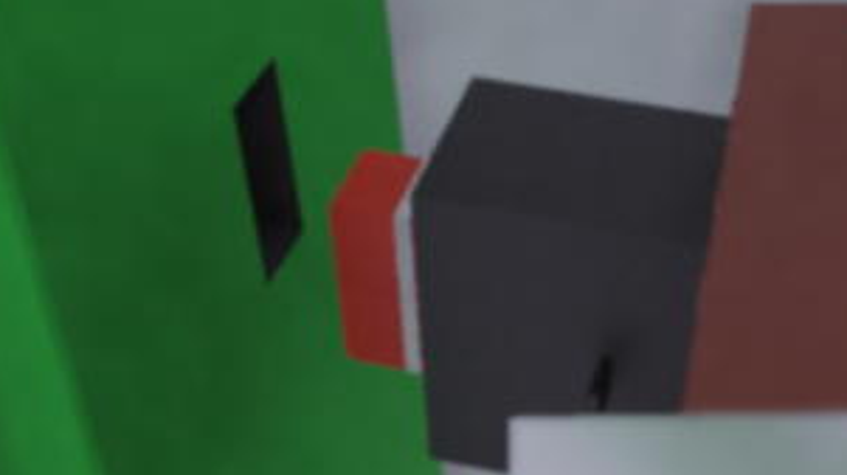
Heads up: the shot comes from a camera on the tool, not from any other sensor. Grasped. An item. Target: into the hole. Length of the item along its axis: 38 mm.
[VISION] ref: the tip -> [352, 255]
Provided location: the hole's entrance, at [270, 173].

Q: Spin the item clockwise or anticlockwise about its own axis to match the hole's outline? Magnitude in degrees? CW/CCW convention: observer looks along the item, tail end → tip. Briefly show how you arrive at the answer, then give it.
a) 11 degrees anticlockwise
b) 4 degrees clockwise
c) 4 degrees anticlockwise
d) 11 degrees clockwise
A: Across its tip, its midline runs from [344, 179] to [360, 324]
Matched to the hole, that would run from [347, 175] to [358, 329]
So it's rolled about 4° anticlockwise
Answer: b
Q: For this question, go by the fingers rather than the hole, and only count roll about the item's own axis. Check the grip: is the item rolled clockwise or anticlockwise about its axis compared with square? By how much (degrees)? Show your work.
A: Across its tip, its midline runs from [344, 179] to [360, 324]
Square in the fingers, that would run from [344, 179] to [360, 324]
So it's rolled about 0°
Answer: 0 degrees
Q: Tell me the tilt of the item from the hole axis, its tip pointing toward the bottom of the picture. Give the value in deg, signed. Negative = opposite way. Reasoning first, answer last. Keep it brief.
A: Tip at [352, 255]
10 mm back along its center line: [520, 286]
If it were straight, that would be at [520, 276]
The difference has a component of 10.0 px toward the bottom of the picture
At about 17.84 px/mm, that's 10.0 / 17.84 = 0.6 mm
Its tail end leans asin(0.6 / 10) = 3° that way, so its tip points toward the top of the picture
Answer: -3
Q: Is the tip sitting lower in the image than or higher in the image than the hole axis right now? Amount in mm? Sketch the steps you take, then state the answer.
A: Tip at [352, 255], hole at [270, 173]
Gap along the axis ≈ 5.9 mm
Pushed straight in, it lands at [258, 243]
Its miss has a component of 71.2 px toward the bottom of the picture
Scale that way ≈ 17.09 px/mm
Offset = 71.2 / 17.09 = 4.2 mm
Answer: 4.2 mm lower
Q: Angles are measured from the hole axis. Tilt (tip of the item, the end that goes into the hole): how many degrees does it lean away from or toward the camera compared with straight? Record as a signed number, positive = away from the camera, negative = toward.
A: -2°
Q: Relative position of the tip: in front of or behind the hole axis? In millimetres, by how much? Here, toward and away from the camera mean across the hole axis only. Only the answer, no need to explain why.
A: 0.5 mm in front
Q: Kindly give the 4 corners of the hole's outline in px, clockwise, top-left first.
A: [274, 55], [304, 230], [266, 287], [232, 107]
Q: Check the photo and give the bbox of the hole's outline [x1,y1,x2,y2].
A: [232, 55, 304, 287]
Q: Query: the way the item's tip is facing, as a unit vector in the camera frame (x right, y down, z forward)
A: [-0.96, -0.17, 0.20]
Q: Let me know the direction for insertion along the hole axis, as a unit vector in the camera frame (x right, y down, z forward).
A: [-0.96, -0.12, 0.24]
